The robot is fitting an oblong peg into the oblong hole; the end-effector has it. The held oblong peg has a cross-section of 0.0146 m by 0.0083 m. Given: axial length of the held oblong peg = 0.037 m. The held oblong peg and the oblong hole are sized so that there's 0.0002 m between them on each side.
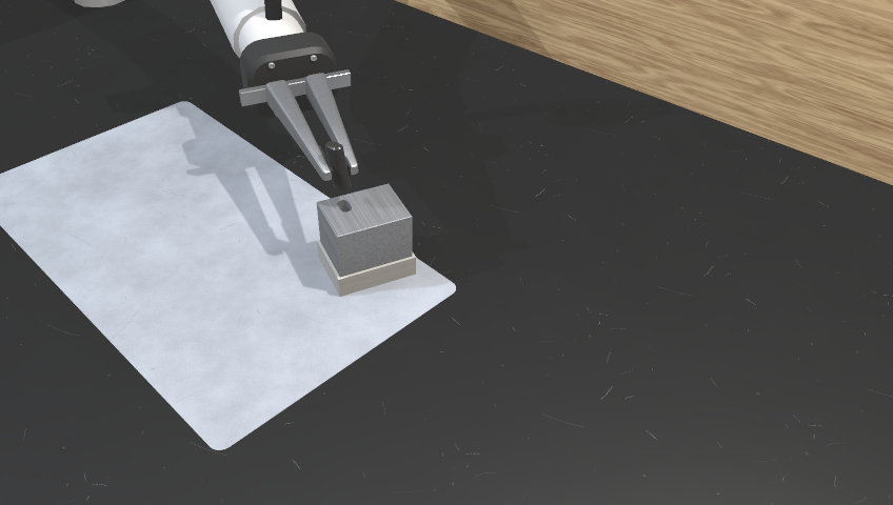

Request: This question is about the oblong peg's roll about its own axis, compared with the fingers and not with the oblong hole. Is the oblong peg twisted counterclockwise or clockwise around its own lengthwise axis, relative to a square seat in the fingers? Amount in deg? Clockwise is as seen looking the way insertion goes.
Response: counterclockwise, 27°
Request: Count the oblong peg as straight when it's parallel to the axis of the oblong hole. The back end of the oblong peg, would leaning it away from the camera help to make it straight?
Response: No
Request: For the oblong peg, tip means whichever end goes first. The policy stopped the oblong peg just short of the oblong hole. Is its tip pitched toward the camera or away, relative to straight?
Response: Its tip is pitched toward the camera.
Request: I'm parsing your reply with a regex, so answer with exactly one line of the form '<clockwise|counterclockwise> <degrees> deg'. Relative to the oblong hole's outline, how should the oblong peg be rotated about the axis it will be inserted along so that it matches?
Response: clockwise 25 deg
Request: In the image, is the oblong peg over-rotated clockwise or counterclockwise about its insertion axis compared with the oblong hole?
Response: counterclockwise
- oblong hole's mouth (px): (344, 205)
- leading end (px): (342, 187)
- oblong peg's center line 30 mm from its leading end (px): (335, 152)
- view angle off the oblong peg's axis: 57°
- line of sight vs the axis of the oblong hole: 53°
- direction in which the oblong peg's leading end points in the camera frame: [0.09, 0.78, 0.62]
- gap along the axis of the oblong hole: 16 mm
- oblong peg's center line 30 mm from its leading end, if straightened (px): (340, 153)
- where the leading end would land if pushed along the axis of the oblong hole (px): (343, 204)
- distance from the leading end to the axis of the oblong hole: 1 mm
